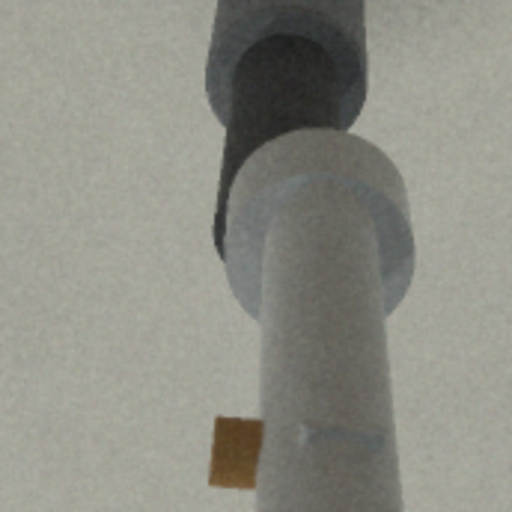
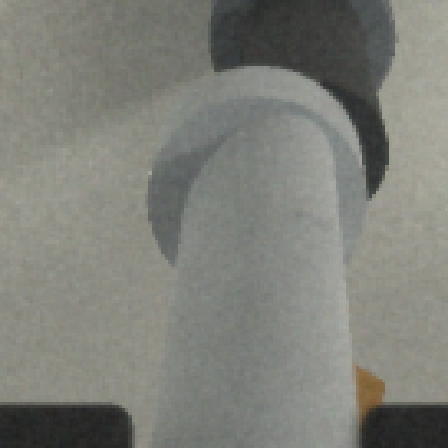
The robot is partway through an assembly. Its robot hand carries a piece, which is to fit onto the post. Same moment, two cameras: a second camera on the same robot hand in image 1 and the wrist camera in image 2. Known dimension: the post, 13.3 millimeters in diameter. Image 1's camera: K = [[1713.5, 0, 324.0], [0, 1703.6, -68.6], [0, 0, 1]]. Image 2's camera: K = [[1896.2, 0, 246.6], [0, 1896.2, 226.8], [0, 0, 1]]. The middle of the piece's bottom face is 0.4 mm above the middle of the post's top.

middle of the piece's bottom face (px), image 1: x=318, y=208
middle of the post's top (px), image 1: x=277, y=232
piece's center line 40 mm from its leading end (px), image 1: x=325, y=442
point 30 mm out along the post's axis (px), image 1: x=267, y=397
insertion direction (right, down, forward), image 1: [0.00, -0.31, 0.95]
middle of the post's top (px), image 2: x=314, y=154
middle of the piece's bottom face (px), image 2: x=258, y=165
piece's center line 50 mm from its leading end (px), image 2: x=251, y=399
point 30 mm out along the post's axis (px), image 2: x=328, y=279
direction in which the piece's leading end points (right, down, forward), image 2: [0.01, -0.33, 0.94]
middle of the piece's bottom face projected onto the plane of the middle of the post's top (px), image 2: x=258, y=164
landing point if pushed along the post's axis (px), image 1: x=318, y=207

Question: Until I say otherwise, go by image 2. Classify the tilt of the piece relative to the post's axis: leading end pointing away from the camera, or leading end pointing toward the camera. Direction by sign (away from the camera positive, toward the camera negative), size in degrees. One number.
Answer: 1

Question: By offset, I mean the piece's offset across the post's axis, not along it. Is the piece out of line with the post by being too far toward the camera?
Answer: No

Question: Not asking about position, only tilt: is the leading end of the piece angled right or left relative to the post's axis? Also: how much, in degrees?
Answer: right, 1°

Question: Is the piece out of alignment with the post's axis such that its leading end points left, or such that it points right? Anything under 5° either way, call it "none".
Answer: none

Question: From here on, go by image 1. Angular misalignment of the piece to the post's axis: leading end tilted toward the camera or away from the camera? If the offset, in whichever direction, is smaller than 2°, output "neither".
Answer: neither

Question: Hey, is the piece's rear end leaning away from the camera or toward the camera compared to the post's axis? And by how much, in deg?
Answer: away, 1°

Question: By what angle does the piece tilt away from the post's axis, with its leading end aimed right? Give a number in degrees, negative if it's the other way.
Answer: -1

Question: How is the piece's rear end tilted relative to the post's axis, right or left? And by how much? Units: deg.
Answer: right, 1°
